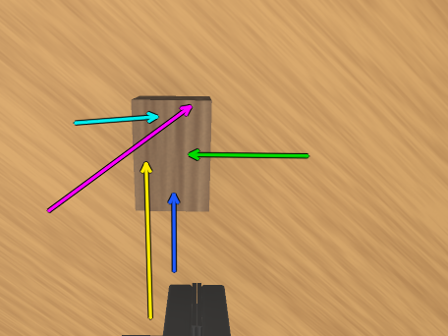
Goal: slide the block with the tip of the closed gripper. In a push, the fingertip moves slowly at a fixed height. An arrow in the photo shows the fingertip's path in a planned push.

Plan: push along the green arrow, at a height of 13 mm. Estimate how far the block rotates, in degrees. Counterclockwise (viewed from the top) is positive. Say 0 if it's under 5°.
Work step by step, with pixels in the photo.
The push goes from [307, 155] to [190, 154].
In the photo, it goes mostly left.
The center of mass is at [173, 152].
The push's line passes through the center of mass.
Pushing left, through the center of mass, slides it with almost no turn.
Answer: 0
